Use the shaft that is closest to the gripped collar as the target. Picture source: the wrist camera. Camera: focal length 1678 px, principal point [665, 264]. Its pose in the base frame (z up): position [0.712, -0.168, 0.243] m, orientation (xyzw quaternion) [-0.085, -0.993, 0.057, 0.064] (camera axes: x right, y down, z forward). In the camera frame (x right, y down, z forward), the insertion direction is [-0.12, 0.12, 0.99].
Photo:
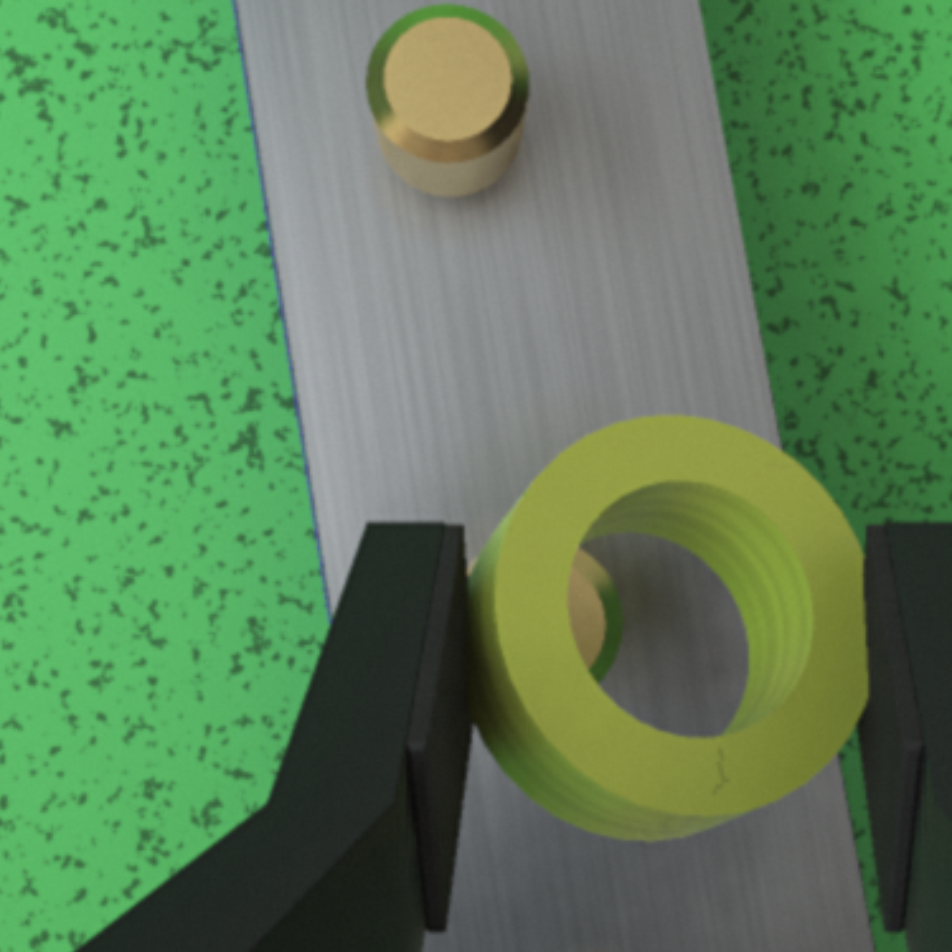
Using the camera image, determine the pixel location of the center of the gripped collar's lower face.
[638, 647]

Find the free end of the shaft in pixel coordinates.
[540, 625]

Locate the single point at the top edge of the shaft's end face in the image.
[540, 559]

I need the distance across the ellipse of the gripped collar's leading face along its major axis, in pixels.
375

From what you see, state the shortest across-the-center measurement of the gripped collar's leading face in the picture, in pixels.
345

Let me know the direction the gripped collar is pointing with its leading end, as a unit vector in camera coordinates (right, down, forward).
[-0.31, 0.42, 0.85]

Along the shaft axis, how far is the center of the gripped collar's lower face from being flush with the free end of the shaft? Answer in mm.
Unclear from nearly end-on: roughly 24 to 42 mm. A side view would settle it.

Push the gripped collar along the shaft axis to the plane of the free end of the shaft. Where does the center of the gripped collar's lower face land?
[603, 613]

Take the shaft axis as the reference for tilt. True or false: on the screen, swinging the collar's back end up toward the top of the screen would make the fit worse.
True

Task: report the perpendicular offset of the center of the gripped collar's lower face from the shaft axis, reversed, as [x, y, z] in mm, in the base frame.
[6.5, 0.0, 0.0]

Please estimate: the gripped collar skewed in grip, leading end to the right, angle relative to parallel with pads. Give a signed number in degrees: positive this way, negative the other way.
-18

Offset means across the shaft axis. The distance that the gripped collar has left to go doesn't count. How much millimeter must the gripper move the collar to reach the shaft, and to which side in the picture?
6 mm to the left

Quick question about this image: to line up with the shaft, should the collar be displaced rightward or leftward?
It should be displaced leftward.

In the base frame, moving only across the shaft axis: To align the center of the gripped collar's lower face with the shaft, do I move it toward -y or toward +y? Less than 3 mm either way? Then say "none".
none

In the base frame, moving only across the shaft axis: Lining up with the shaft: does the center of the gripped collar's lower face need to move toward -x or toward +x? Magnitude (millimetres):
6 mm +x

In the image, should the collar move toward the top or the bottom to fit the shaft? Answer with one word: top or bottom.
bottom

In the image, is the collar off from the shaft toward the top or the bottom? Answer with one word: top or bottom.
top

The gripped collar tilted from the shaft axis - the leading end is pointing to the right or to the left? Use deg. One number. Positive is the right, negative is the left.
-12

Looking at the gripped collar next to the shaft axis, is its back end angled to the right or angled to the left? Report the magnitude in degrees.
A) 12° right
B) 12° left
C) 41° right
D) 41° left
A
